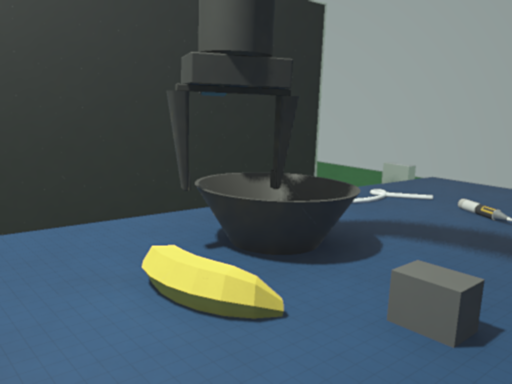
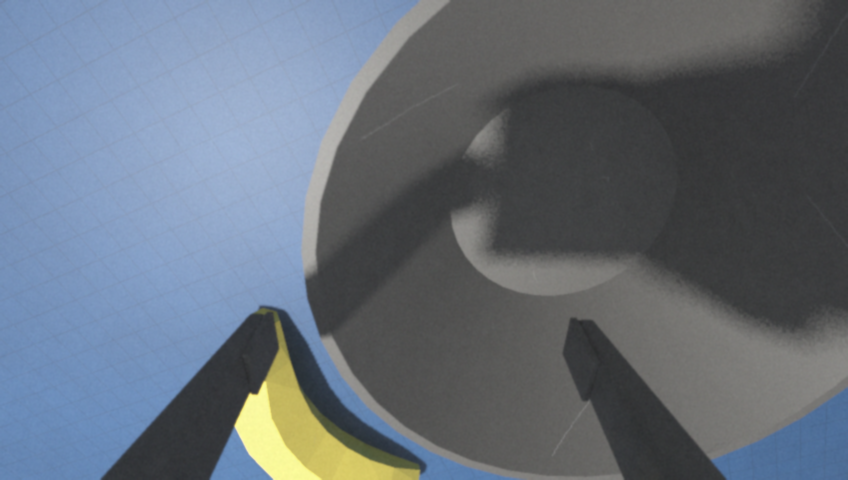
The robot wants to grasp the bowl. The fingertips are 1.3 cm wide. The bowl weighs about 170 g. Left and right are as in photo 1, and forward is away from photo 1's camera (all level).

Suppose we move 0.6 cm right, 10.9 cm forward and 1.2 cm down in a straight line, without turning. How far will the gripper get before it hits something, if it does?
About 3.1 cm
